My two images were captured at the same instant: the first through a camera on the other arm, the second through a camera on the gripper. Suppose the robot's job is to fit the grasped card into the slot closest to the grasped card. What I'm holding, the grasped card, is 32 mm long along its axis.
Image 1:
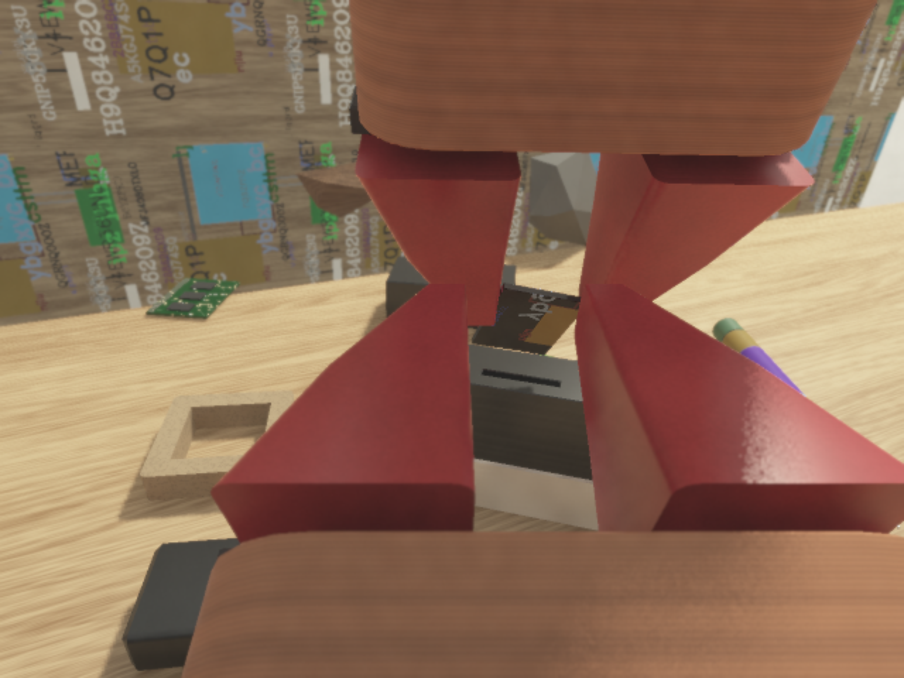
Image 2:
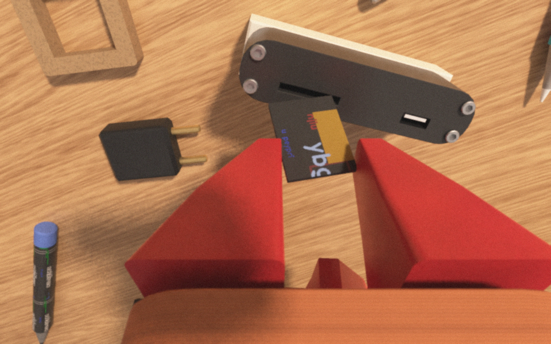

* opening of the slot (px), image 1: (520, 377)
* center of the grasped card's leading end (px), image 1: (508, 346)
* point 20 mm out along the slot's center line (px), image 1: (526, 323)
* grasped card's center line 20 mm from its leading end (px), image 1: (531, 315)
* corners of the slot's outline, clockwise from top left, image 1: (482, 368), (560, 381), (559, 386), (481, 374)
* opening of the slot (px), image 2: (309, 94)
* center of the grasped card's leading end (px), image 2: (300, 100)
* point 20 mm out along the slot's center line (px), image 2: (315, 112)
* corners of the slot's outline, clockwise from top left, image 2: (280, 82), (340, 98), (338, 105), (278, 90)
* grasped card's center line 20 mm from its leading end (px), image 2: (313, 145)
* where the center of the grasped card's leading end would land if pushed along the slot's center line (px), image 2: (298, 91)
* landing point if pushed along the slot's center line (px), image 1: (505, 375)
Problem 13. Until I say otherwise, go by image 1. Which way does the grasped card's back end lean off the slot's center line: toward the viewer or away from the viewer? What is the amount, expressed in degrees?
30° toward
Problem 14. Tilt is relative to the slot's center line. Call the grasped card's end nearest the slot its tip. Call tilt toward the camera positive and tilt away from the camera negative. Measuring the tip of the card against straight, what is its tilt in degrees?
-30°
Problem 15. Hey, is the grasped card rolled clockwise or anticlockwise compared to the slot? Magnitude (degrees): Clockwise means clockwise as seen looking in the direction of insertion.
15° anticlockwise
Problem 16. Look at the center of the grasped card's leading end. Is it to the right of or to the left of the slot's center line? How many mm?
5 mm left
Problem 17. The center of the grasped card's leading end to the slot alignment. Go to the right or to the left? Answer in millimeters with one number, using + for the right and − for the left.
5
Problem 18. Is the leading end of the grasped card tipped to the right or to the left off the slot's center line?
left
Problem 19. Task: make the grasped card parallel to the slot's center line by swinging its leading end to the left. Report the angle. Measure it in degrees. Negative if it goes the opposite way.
-16
